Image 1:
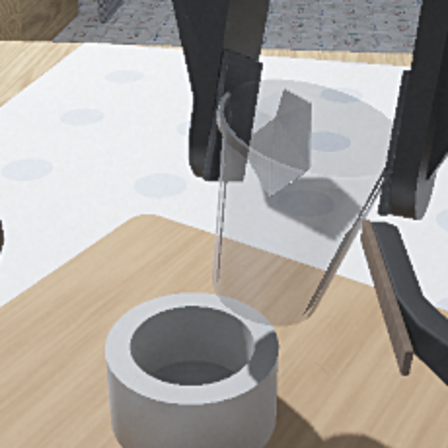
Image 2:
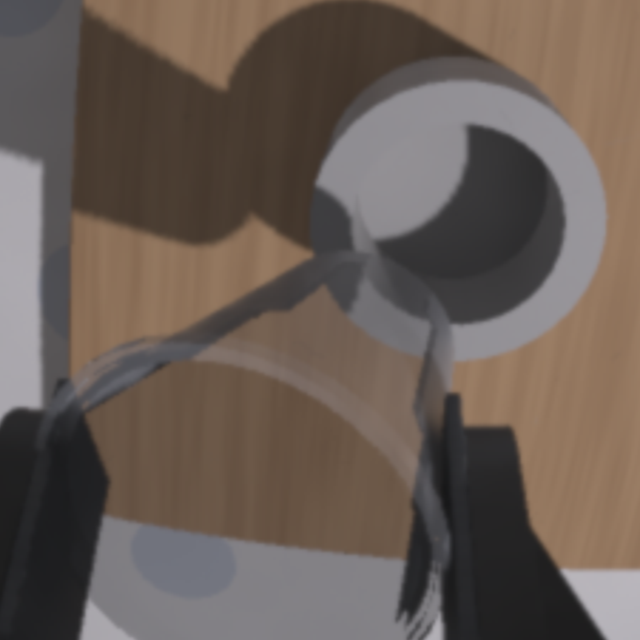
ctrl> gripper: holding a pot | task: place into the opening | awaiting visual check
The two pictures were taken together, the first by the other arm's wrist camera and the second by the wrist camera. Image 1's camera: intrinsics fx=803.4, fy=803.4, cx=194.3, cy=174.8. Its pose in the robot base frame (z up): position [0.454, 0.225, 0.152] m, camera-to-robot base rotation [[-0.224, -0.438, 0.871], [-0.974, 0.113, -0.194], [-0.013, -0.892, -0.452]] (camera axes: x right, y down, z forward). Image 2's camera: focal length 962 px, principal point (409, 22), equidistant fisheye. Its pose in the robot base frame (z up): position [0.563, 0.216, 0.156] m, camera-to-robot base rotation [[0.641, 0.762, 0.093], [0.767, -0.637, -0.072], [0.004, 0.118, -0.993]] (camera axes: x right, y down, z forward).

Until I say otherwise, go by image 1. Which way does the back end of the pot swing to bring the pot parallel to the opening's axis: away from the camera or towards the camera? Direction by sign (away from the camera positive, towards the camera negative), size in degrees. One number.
6

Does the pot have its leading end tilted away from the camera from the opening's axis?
yes

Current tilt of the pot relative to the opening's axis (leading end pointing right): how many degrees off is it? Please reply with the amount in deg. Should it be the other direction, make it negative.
-11

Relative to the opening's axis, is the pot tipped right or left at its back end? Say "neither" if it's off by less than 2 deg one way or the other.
right

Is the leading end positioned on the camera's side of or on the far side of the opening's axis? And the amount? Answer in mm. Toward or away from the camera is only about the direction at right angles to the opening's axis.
5 mm to the far side

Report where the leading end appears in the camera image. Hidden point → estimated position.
(265, 287)

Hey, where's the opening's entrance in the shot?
(192, 343)

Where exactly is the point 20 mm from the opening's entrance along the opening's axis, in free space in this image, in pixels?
(190, 271)

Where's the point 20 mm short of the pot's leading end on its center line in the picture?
(285, 218)

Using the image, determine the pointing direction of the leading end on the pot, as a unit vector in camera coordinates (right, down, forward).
[-0.17, 0.82, 0.54]

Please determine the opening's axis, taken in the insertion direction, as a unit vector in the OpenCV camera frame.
[0.01, 0.89, 0.45]

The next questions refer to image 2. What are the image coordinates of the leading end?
(356, 343)

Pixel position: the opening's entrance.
(459, 227)

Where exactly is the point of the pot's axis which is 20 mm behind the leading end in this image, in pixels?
(307, 417)

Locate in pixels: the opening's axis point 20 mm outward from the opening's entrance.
(468, 283)

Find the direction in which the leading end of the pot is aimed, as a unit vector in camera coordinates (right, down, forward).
[0.21, -0.10, 0.97]

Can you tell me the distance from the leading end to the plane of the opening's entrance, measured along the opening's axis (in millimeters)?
13

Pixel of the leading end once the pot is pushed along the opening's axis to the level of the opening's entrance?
(360, 303)

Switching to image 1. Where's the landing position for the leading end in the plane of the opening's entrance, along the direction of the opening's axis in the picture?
(264, 331)
